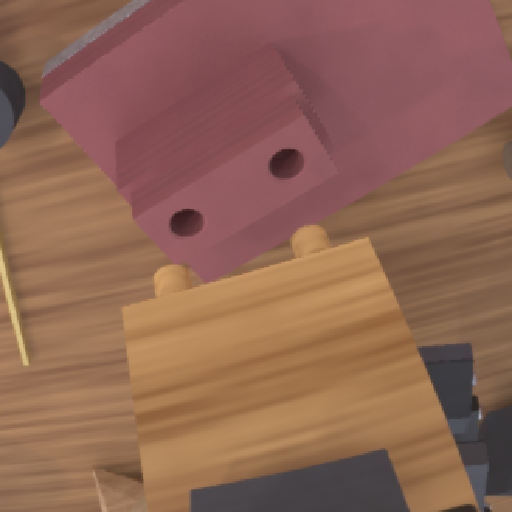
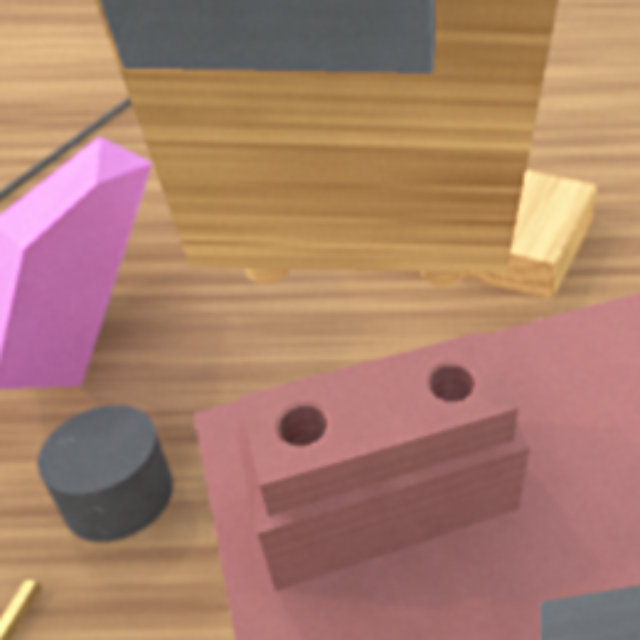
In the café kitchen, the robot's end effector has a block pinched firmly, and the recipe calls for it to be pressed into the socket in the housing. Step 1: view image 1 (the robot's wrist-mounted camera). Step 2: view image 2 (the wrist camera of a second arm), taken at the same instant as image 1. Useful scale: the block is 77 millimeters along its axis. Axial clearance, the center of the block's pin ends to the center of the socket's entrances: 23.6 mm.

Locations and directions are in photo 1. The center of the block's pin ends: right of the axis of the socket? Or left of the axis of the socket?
left
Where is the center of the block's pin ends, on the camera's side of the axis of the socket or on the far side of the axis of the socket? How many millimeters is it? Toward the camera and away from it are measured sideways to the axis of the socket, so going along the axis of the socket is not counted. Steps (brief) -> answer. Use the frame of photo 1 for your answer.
Photo 1: tip at (239, 254), socket at (236, 195)
Photo 2: tip at (356, 269), socket at (379, 402)
Let g be the gap along the axis, d the offset away from photo 1's camera, and s the offset to the right in photo 1
s ≈ -2.5 mm
In photo 1 it looks 9.5 mm out along the axis: 0.6 g + 0.8 d + 0.01 s = 9.5
In photo 2 it looks 18.2 mm out along the axis: 0.57 g - 0.82 d - 0.06 s = 18.2
Solving: g = 23.5 mm, d = -5.7 mm
Final answer: 5.7 mm to the camera's side
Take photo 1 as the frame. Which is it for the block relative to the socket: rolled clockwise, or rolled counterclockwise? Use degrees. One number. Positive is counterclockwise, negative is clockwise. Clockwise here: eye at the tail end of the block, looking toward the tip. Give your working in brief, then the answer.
Across its tip, its midline runs from (153, 278) to (323, 230)
Matched to the socket, that would run from (165, 293) to (317, 212)
So it's rolled about 19° clockwise
Final answer: -19
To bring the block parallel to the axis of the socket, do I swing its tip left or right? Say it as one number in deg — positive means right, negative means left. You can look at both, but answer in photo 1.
1
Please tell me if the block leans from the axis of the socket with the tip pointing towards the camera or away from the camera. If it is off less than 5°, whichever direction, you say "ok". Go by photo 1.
towards
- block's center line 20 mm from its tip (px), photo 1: (267, 355)
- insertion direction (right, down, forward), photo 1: [-0.04, -0.60, 0.80]
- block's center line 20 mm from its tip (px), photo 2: (349, 172)
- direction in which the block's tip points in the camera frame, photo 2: [-0.07, 0.57, 0.82]
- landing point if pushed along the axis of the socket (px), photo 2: (364, 372)
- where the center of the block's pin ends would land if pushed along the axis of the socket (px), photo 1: (218, 176)
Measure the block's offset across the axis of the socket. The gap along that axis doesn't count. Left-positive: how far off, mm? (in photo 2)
2.0 mm
